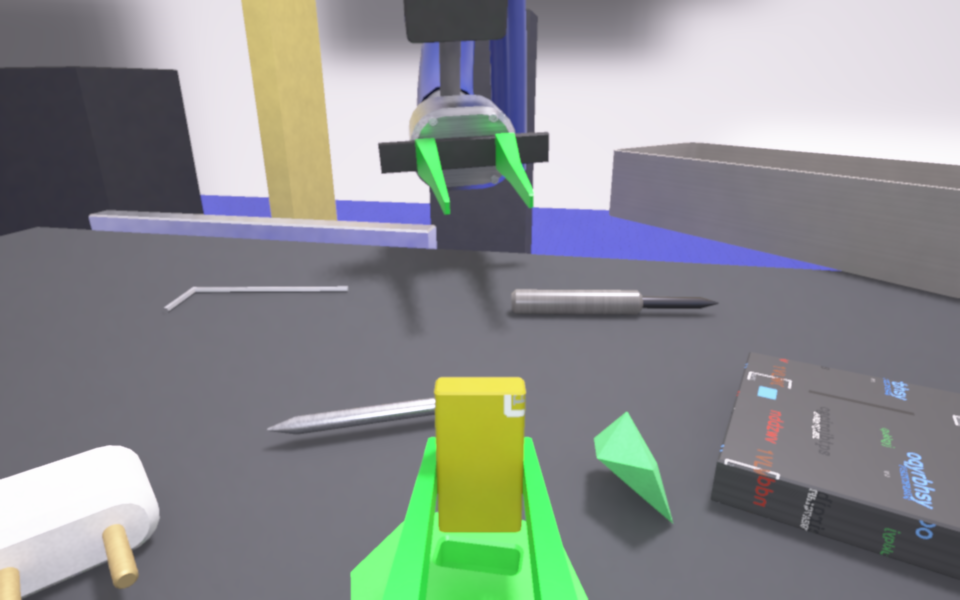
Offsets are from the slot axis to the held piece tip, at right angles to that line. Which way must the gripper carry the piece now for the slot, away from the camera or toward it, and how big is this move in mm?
Away from the camera, 1.0 mm.
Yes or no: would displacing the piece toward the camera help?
No
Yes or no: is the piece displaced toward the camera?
Yes
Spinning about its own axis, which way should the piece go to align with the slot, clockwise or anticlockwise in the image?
It should go clockwise.
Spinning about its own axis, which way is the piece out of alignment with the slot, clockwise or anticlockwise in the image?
It's out anticlockwise.
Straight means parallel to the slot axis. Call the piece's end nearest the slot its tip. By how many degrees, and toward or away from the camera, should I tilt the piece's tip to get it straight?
2 degrees, away from the camera.
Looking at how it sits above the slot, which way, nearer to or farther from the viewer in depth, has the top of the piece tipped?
Away from the viewer
